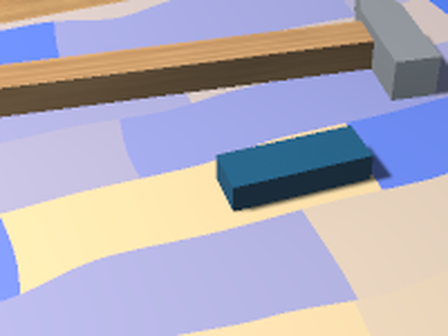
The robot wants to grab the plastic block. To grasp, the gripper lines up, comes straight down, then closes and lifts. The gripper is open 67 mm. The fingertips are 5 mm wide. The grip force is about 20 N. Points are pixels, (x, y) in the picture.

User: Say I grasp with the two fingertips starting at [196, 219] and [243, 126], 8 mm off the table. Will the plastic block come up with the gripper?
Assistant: No.
